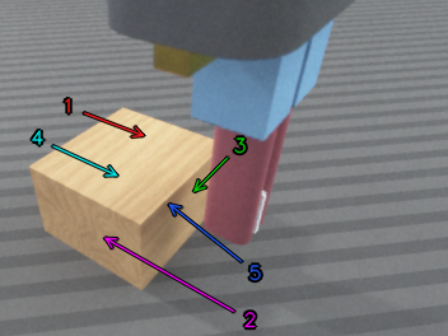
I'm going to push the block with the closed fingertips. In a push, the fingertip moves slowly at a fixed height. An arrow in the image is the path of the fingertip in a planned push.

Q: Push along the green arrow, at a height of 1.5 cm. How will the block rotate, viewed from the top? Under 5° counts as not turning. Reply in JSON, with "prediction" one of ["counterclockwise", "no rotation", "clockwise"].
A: {"prediction": "clockwise"}
